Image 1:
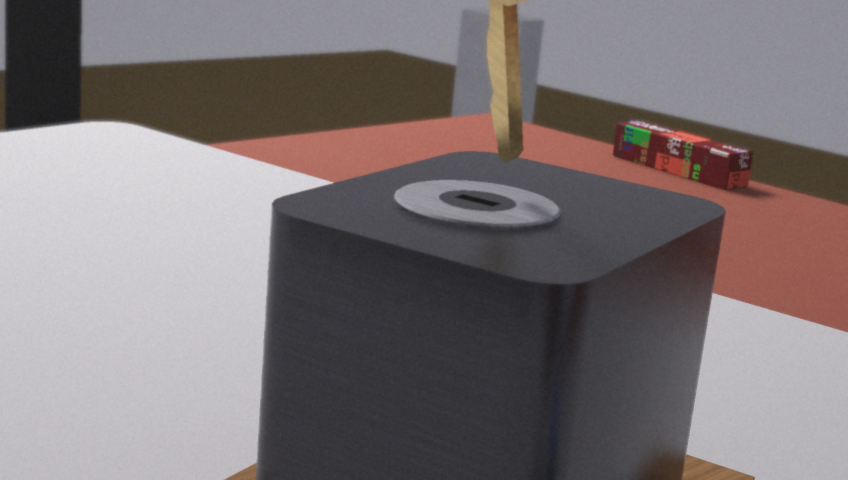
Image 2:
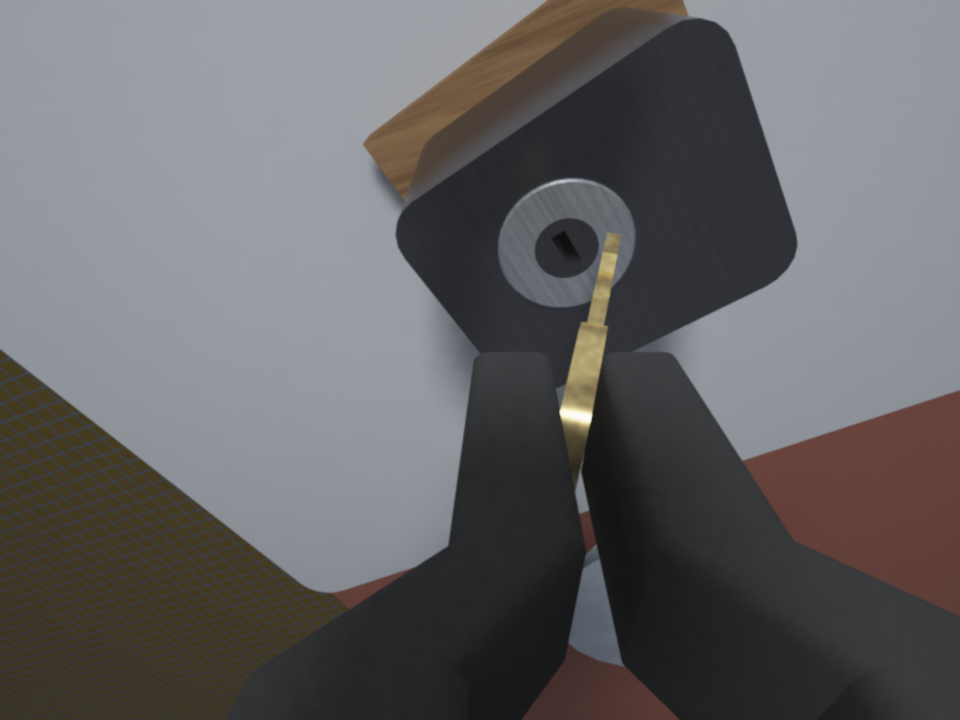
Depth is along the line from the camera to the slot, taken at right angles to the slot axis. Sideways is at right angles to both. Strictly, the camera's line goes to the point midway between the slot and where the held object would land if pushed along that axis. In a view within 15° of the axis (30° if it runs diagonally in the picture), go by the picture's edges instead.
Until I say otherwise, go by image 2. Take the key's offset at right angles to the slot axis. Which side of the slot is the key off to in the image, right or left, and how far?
Right, 9.0 mm

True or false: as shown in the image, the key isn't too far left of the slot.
True

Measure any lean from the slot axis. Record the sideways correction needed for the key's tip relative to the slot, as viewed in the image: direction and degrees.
Left, 21°

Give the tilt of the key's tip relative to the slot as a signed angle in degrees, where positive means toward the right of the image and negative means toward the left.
+21°

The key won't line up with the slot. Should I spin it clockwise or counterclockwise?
Spin it 33° counterclockwise.

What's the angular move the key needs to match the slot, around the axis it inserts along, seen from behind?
33 degrees counterclockwise

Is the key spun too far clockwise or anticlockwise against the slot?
clockwise

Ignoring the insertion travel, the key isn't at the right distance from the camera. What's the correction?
Move it farther from the camera.

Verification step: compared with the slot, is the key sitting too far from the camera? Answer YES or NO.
NO

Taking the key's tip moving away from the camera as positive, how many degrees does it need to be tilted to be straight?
4°
